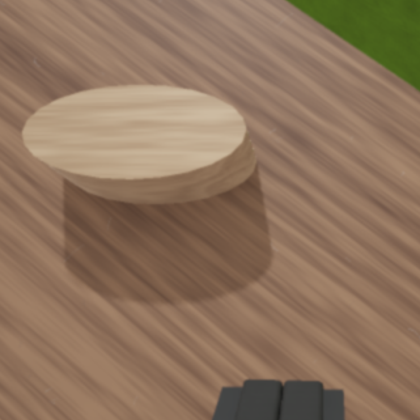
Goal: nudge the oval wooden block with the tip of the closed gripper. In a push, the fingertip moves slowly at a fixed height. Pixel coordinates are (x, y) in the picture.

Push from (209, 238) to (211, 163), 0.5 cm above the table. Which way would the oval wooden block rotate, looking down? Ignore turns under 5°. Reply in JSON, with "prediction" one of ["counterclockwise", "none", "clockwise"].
{"prediction": "counterclockwise"}
